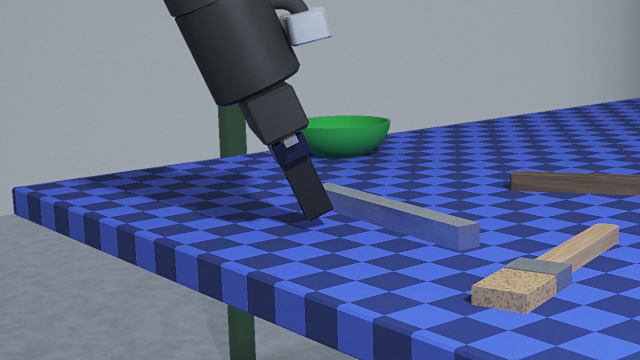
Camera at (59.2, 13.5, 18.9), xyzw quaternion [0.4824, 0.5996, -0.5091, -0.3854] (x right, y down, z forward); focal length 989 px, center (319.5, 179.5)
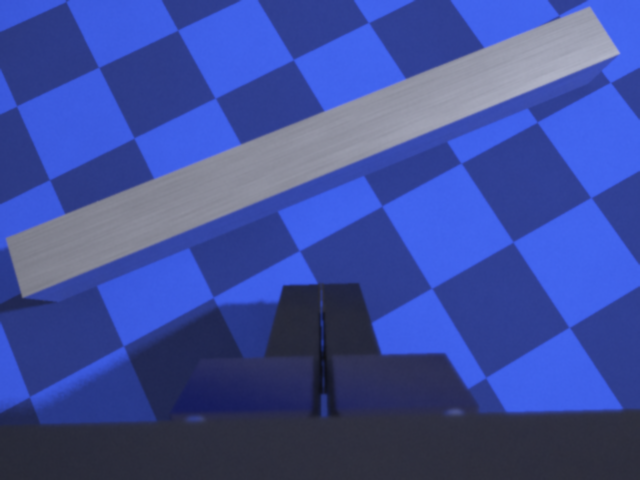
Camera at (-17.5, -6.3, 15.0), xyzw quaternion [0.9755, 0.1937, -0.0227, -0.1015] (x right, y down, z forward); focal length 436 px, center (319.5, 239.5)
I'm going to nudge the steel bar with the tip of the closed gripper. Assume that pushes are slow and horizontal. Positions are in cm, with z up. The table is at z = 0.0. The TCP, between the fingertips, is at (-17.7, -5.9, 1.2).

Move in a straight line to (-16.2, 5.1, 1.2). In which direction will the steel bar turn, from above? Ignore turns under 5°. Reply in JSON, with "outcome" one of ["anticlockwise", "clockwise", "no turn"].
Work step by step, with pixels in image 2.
The push goes from (321, 318) to (478, 43).
In image 2, it goes mostly up.
The center of mass is at (325, 153). Projected to the push's height, it's at (326, 149).
The push's line passes right of the center of mass.
Pushing up, right of the center of mass, turns it counterclockwise.
Answer: {"outcome": "anticlockwise"}

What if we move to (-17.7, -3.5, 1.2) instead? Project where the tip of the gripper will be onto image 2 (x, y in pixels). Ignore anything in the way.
(351, 246)

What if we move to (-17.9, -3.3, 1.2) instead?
(346, 240)

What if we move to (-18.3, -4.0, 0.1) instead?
(326, 258)

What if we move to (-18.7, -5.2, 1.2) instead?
(300, 285)
